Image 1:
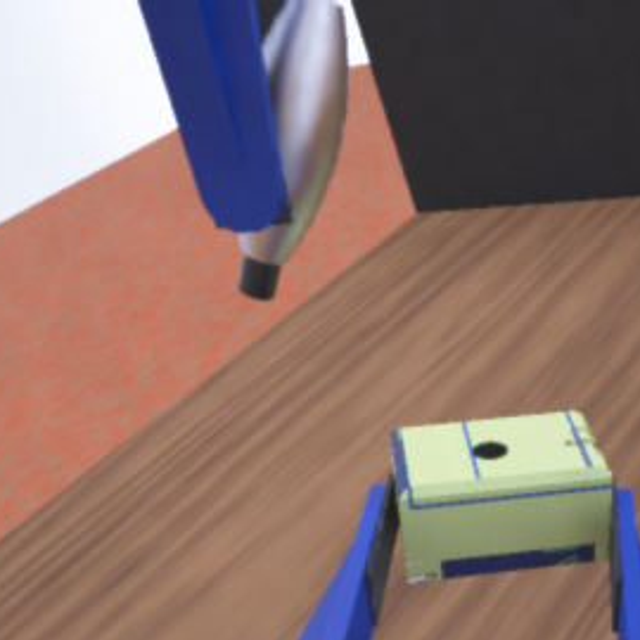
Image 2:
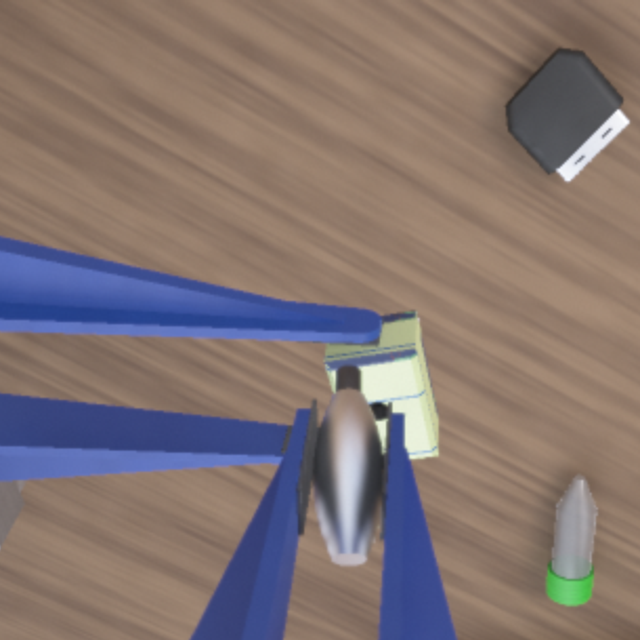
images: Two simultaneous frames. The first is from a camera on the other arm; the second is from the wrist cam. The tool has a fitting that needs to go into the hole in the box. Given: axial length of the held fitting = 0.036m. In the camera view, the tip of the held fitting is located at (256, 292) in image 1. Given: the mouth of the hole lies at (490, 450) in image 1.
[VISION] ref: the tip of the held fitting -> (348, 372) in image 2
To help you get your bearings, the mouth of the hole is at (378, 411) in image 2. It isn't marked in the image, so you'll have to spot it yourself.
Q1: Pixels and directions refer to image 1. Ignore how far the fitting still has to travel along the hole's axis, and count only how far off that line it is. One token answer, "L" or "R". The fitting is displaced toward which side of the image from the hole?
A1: L
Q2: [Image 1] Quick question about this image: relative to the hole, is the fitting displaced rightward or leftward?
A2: It's displaced leftward.
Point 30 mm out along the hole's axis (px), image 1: (482, 249)
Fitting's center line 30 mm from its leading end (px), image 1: (308, 51)
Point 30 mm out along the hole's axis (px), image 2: (371, 506)
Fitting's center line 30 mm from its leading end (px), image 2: (349, 526)
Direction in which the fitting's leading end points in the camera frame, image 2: [-0.02, -0.91, 0.41]
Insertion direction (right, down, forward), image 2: [0.05, -0.71, 0.71]
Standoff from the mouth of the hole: 26.0 mm
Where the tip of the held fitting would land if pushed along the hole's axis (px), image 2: (358, 294)
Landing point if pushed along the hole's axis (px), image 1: (286, 463)
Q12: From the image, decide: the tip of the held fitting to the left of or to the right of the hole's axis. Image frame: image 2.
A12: Left
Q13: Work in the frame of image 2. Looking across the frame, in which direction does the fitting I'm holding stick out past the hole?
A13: To the left.
